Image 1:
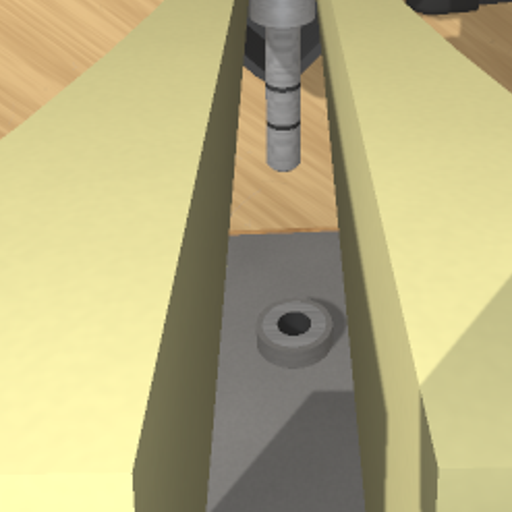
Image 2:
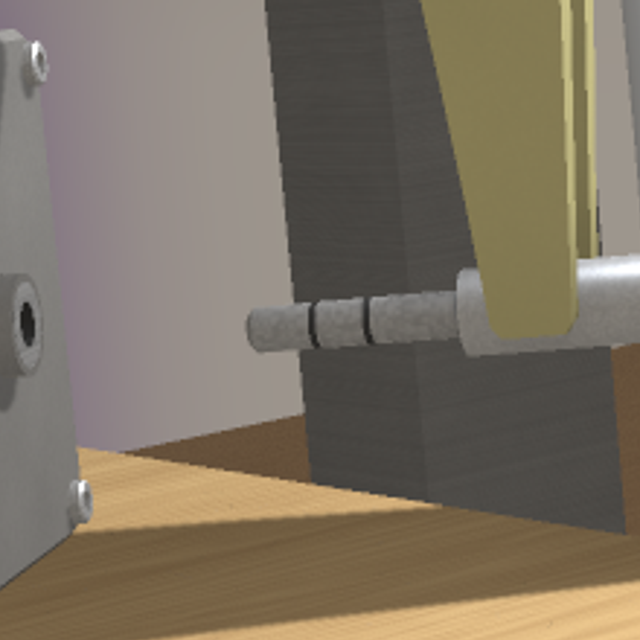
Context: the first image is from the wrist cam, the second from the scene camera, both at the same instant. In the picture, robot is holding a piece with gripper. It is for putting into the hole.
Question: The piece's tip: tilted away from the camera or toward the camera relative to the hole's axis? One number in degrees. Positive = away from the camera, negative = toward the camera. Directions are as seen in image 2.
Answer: 2
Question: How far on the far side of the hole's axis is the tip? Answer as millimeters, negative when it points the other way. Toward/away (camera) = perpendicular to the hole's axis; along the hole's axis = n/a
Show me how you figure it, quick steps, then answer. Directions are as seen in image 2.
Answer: Image 2: tip at (250, 330), hole at (27, 324)
Image 1: tip at (283, 165), hole at (294, 323)
Let g be the gap along the axis, d the offset away from image 2's camera, and s the offset downward in image 2
s ≈ 2.8 mm
In image 2 it looks 30.7 mm out along the axis: 0.95 g + 0.31 d = 30.7
In image 1 it looks -0.8 mm across the axis (right is positive): -0.99 d + 0.15 s = -0.8
Solving: g = 31.9 mm, d = 1.2 mm
Final answer: 1.2
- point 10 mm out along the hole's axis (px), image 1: (292, 278)
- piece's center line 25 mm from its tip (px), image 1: (282, 41)
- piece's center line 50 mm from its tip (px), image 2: (616, 300)
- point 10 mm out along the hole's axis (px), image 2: (95, 320)
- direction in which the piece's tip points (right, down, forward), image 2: [-0.92, 0.08, 0.37]
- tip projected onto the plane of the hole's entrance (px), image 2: (31, 344)
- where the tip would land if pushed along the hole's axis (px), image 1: (289, 313)
